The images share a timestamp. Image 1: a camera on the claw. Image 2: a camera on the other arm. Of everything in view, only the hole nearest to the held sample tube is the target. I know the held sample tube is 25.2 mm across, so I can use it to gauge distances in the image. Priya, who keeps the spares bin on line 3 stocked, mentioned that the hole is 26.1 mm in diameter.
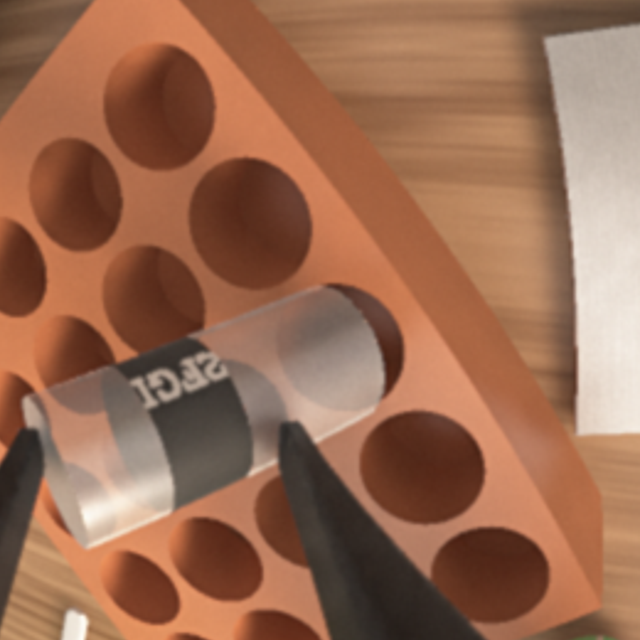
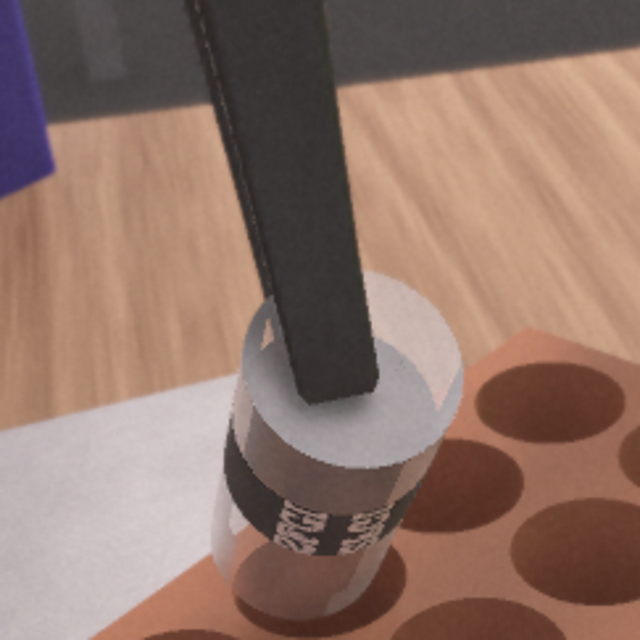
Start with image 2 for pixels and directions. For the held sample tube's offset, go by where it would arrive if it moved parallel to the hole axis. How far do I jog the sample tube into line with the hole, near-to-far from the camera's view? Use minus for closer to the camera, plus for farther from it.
-1.9 mm

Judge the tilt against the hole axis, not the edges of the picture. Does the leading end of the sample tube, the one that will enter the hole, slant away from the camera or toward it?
away

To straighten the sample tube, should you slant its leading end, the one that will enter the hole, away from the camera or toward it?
toward

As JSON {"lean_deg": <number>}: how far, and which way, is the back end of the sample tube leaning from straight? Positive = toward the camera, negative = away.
{"lean_deg": 32.6}

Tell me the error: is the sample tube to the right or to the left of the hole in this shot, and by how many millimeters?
To the left, 2.6 millimeters

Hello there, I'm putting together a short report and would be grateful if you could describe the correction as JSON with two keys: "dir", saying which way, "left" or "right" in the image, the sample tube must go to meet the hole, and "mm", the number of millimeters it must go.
{"dir": "right", "mm": 2.6}

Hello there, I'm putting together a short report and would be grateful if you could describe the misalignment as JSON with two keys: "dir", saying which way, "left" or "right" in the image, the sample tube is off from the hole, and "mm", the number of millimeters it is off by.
{"dir": "left", "mm": 2.6}

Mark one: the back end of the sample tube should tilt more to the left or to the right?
left

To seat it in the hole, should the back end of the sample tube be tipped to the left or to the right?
left
